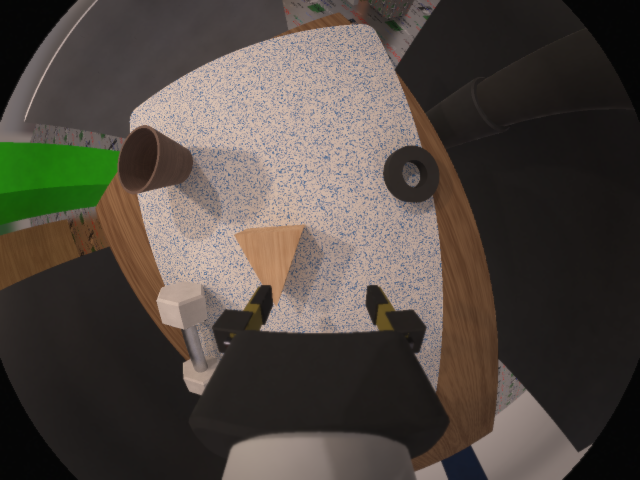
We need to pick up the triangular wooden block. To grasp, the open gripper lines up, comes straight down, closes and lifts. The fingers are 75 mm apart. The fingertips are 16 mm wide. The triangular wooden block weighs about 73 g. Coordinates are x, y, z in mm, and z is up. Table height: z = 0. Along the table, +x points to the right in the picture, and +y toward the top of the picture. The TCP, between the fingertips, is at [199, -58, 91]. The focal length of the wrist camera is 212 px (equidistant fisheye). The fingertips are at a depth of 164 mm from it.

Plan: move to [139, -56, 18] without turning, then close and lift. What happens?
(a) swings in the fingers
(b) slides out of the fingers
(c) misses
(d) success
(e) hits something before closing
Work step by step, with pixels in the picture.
Open fingertips: [236, 263] and [299, 265]
Their height above the table: 18 mm
Way in: clear.
The fingers overlap it by 24 mm from their tips.
Width at the pads: 40 mm
Once gripped, the pads press on it about 25° from head-on.
Weight: about 73 g
Center of mass: [274, 253], 14 mm horizontally from the middle of where it's gripped
The pads can hold that.
Answer: d
